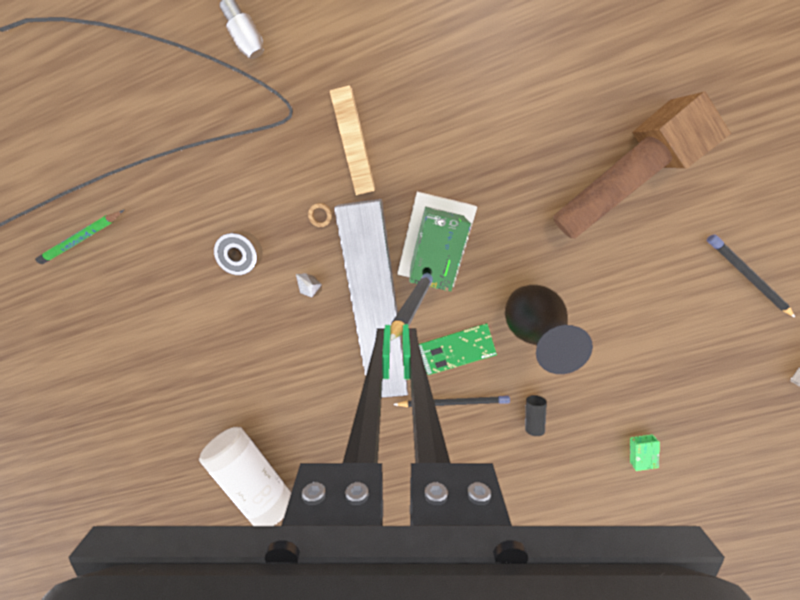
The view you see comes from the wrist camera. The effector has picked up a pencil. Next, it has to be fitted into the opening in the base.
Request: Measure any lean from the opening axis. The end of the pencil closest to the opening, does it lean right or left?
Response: It leans right.

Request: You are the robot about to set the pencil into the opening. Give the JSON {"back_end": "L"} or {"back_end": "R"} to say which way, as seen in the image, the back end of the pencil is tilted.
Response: {"back_end": "L"}

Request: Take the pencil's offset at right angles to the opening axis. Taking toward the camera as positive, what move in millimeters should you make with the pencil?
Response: -3.8 mm

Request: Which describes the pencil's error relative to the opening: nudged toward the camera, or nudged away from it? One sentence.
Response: It's nudged toward the camera.

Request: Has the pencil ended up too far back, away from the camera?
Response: No

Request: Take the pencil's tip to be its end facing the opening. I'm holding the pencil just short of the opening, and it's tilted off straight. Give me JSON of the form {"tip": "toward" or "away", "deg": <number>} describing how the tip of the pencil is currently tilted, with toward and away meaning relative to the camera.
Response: {"tip": "away", "deg": 7}

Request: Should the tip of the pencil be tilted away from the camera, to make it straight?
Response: No

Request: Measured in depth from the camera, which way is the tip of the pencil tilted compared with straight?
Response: Away from the camera
